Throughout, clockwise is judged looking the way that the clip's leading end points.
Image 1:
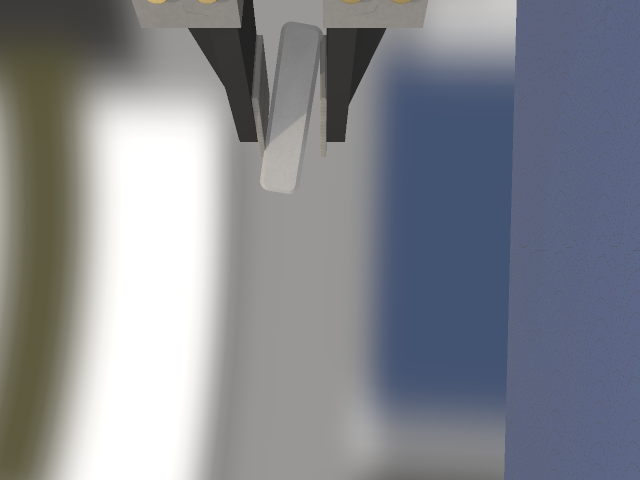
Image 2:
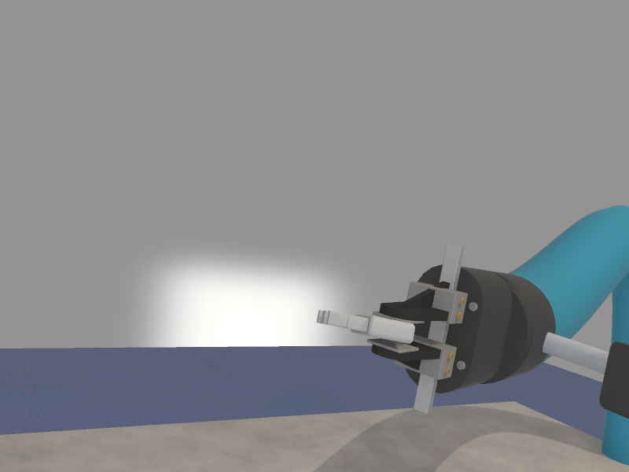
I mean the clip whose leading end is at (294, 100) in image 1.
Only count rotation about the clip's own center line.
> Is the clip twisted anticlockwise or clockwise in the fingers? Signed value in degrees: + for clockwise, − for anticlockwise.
10
